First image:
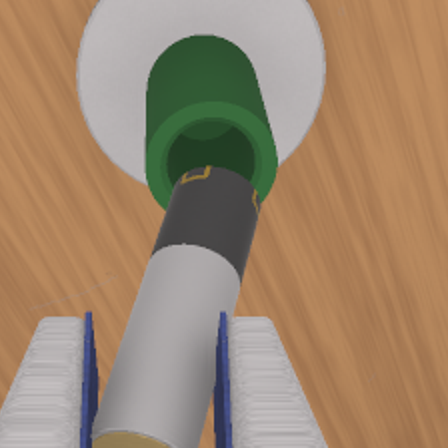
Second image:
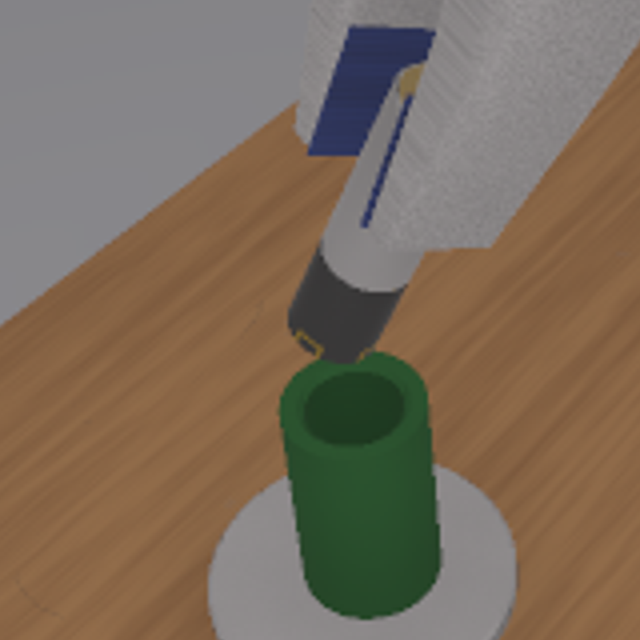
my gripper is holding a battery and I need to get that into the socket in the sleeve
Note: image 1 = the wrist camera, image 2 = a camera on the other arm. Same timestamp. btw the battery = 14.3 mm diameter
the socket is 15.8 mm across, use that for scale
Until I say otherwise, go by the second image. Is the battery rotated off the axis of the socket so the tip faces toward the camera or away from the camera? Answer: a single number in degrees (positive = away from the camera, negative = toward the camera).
8
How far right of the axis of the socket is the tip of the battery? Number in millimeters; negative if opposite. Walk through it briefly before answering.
Tip at [332, 327], socket at [353, 403]
Gap along the axis ≈ 17.7 mm
Pushed straight in, it lands at [342, 408]
Its miss has a component of 11.8 px left
Scale that way ≈ 6.44 px/mm
Offset = 11.8 / 6.44 = 1.8 mm
Answer: -1.8
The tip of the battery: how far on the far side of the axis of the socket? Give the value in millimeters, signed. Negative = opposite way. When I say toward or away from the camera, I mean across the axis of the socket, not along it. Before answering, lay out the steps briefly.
The second image: tip at [332, 327], socket at [353, 403]
The first image: tip at [217, 200], socket at [211, 167]
Let g be the gap along the axis, d the offset away from the second image's camera, and s the offset to the right in the second image
s ≈ -1.8 mm
In the second image it looks 11.7 mm out along the axis: 0.69 g + 0.73 d = 11.7
In the first image it looks 0.3 mm across the axis (right is positive): 0.88 d - 0.48 s = 0.3
Solving: g = 17.6 mm, d = -0.6 mm
Answer: -0.6
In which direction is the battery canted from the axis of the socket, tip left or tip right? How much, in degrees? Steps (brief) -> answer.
Tip at [332, 327]
10 mm back along its center line: [352, 285]
If it were straight, that would be at [326, 279]
The difference has a component of 25.5 px right
At about 6.83 px/mm, that's 25.5 / 6.83 = 3.7 mm
Its back end leans asin(3.7 / 10) = 22° that way, so its tip points left
Answer: left, 22°
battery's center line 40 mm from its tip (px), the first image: [156, 400]
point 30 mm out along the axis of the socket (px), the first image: [221, 247]
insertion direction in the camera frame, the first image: [0.00, -0.61, 0.79]
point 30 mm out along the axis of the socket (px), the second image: [337, 263]
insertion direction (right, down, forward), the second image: [0.02, 0.77, 0.63]
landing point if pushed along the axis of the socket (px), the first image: [211, 156]
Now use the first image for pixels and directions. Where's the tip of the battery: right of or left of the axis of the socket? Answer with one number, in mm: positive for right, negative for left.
0.3
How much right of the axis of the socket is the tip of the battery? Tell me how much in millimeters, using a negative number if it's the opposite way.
0.3
